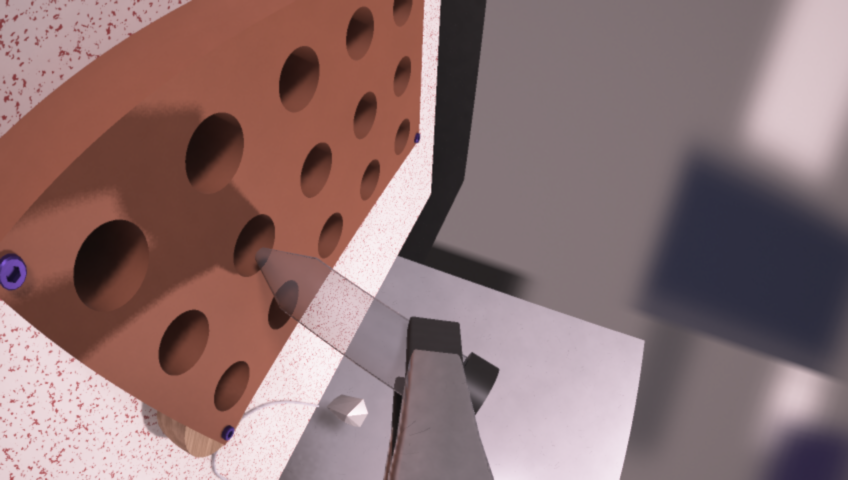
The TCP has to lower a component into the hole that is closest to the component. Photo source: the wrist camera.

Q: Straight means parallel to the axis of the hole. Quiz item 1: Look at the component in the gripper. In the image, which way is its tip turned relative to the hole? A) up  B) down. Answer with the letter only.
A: A
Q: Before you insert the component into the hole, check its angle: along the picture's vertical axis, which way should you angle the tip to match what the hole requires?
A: Down
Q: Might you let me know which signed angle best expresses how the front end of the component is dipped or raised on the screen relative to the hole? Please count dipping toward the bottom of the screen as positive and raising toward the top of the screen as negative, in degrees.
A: -12°
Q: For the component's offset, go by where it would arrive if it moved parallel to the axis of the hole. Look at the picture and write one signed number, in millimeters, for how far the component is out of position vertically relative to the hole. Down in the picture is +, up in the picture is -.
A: +2 mm
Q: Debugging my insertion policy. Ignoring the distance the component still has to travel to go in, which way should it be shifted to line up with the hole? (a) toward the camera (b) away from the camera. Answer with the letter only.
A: a
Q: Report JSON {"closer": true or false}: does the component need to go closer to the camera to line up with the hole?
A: {"closer": true}
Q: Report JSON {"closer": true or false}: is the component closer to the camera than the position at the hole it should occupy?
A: {"closer": false}
